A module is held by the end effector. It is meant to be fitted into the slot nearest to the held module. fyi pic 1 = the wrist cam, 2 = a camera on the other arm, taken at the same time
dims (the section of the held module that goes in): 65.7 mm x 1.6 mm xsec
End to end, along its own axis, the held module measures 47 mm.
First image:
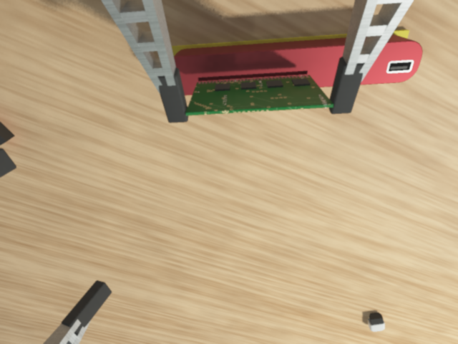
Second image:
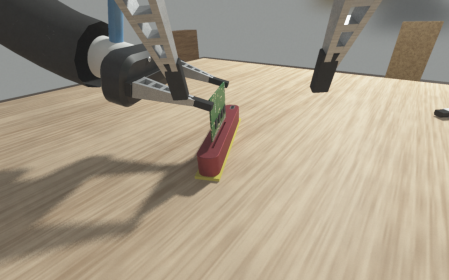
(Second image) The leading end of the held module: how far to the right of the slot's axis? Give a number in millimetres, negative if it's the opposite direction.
+0.3
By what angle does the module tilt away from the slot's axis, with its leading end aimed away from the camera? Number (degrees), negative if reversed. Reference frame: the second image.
0
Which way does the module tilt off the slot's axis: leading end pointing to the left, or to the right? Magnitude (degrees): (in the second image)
0 degrees
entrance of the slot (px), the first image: (252, 76)
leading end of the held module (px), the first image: (252, 79)
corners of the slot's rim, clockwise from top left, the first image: (198, 77), (306, 70), (306, 74), (199, 81)
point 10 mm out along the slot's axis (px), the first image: (252, 80)
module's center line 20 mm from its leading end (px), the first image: (254, 90)
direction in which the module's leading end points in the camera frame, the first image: [0.02, -0.56, 0.83]
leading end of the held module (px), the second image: (219, 128)
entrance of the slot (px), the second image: (219, 133)
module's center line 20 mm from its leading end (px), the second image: (218, 112)
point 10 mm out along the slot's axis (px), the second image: (219, 126)
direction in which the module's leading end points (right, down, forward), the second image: [0.03, 0.87, 0.49]
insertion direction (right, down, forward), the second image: [0.03, 0.87, 0.49]
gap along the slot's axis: 7.2 mm
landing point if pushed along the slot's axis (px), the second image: (219, 133)
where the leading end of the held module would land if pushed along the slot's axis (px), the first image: (252, 76)
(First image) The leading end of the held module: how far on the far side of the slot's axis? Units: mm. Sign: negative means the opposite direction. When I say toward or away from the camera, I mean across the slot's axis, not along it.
+0.3
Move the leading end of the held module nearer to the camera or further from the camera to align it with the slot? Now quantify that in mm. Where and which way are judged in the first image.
0.3 mm nearer
